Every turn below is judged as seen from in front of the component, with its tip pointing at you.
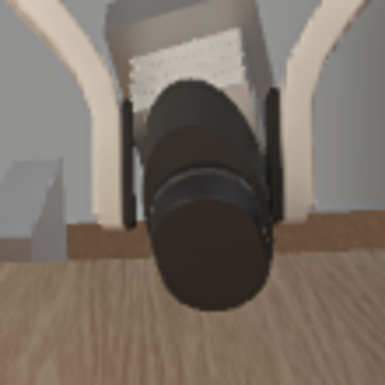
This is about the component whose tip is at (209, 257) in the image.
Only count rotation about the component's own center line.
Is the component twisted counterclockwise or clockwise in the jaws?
Counterclockwise
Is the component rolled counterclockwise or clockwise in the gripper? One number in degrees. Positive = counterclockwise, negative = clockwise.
13
